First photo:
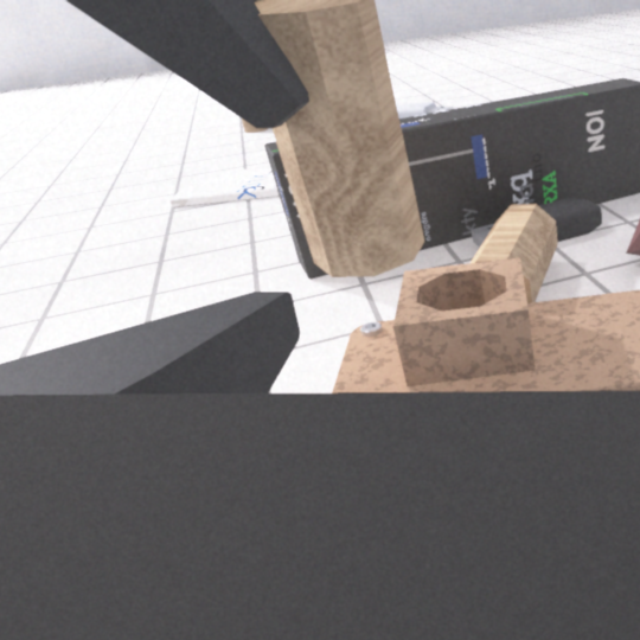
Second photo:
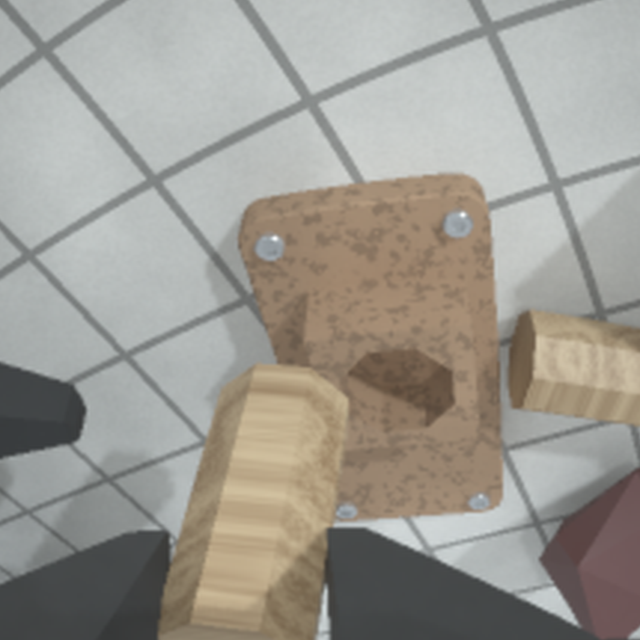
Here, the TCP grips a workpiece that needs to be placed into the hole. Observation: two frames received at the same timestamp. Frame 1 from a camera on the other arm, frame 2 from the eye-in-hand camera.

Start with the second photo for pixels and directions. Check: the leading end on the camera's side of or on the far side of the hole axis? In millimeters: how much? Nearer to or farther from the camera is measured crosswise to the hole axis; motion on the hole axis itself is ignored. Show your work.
The second photo: leading end at [285, 411], hole at [398, 392]
The first photo: leading end at [370, 251], hole at [461, 289]
Let g be the gap along the axis, d the offset away from the second photo's camera, and s the offset to the right in the second photo
s ≈ -17.7 mm
In the second photo it looks 2.3 mm out along the axis: 0.69 g + 0.73 d + 0.07 s = 2.3
In the first photo it looks 9.2 mm out along the axis: 0.91 g - 0.12 d + 0.4 s = 9.2
Solving: g = 16.5 mm, d = -10.7 mm
Answer: camera's side, 10.7 mm
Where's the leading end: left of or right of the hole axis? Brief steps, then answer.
Leading end at [285, 411], hole at [398, 392]
Gap along the axis ≈ 16.5 mm
Pushed straight in, it lands at [292, 340]
Its miss has a component of 107.0 px left
Scale that way ≈ 6.06 px/mm
Offset = 107.0 / 6.06 = 17.7 mm
Answer: left
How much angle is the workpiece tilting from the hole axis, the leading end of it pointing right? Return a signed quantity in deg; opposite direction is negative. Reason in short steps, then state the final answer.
Leading end at [285, 411]
30 mm back along its center line: [248, 583]
If it were straight, that would be at [266, 582]
The difference has a component of 18.6 px left
At about 8.03 px/mm, that's 18.6 / 8.03 = 2.3 mm
Its back end leans asin(2.3 / 30) = 4° that way, so its leading end points right
Answer: 4
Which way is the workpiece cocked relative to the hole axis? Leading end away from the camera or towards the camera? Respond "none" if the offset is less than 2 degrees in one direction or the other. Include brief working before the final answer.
Leading end at [285, 411]
30 mm back along its center line: [248, 583]
If it were straight, that would be at [266, 582]
The difference has a component of 1.8 px away from the camera
At about 4.35 px/mm, that's 1.8 / 4.35 = 0.4 mm
Its back end leans asin(0.4 / 30) = 1° that way, so its leading end points towards the camera
Answer: none
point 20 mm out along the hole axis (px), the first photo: [446, 199]
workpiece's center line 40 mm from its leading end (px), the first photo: [308, 11]
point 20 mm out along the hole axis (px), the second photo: [400, 481]
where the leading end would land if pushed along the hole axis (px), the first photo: [389, 330]
